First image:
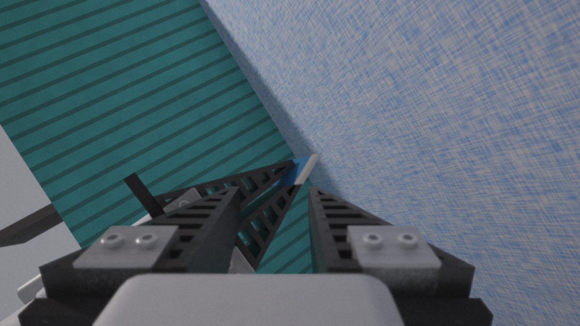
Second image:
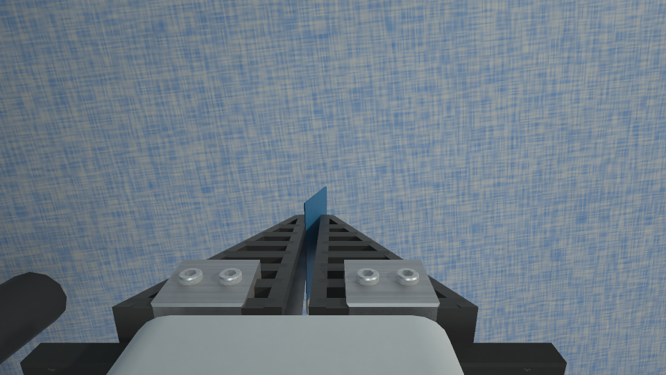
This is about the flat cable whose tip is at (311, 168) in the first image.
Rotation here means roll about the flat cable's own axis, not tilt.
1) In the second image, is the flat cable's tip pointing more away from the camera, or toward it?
away
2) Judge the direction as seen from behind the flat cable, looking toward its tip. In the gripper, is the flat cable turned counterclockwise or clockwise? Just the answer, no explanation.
clockwise
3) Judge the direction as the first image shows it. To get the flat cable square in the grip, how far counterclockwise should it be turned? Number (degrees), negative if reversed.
-20
